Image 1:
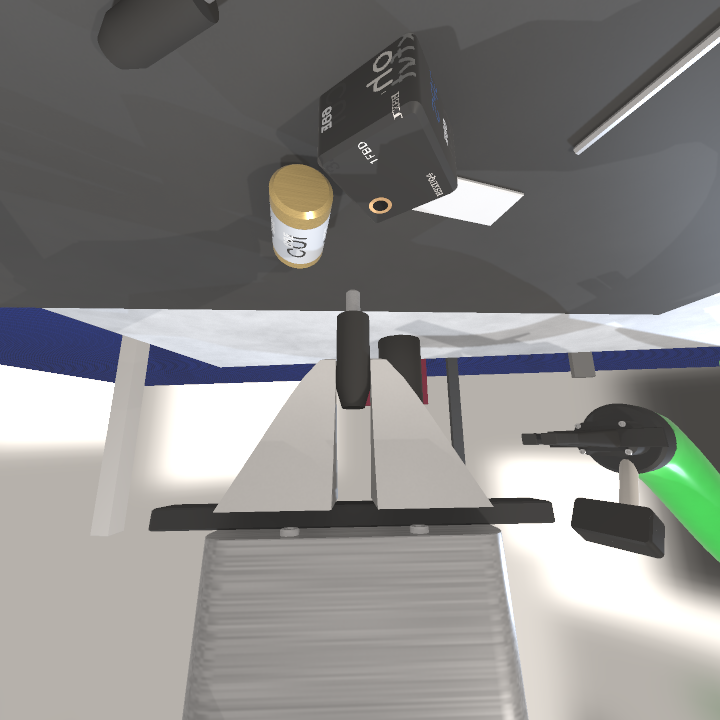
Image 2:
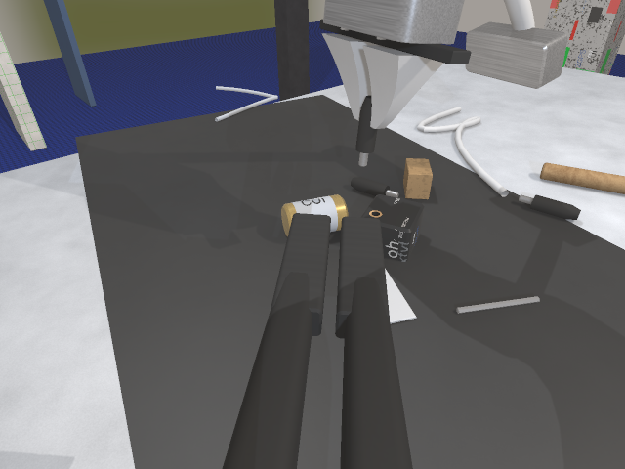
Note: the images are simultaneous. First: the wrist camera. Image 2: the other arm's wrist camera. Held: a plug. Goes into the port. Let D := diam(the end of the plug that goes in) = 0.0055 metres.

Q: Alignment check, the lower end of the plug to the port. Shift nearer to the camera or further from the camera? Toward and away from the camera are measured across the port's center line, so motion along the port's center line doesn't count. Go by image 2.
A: nearer
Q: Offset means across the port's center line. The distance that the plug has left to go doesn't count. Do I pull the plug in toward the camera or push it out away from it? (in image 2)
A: Pull it in toward the camera, 4.9 mm.
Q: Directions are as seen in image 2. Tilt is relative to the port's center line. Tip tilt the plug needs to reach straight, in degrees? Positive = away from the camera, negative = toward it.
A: +3°
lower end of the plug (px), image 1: (353, 292)
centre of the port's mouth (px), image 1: (380, 205)
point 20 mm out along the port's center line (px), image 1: (381, 251)
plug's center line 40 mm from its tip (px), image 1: (353, 393)
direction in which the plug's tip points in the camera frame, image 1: [-0.01, -0.95, 0.31]
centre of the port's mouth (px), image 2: (375, 213)
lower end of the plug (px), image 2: (362, 165)
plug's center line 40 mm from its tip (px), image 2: (371, 105)
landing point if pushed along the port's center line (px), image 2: (359, 209)
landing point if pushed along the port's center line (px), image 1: (352, 215)
